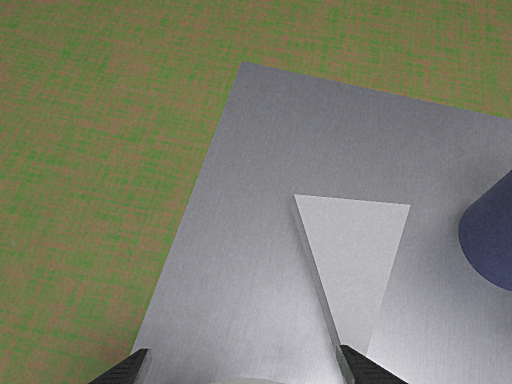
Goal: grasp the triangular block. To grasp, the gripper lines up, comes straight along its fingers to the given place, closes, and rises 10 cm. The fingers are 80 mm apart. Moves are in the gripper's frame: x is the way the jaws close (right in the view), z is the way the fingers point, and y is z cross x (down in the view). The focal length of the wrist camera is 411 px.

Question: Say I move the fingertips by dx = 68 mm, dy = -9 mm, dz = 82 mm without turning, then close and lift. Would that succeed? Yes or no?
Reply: Yes

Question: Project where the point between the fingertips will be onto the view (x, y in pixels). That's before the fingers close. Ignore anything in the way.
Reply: [351, 269]

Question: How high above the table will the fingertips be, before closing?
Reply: 7 mm
